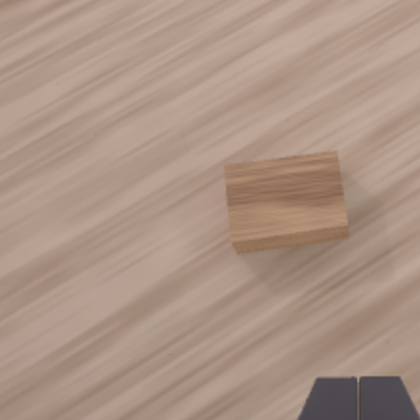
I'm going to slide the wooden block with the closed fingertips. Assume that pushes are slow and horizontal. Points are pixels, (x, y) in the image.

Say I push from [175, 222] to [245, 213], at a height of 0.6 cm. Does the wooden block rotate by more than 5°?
No.
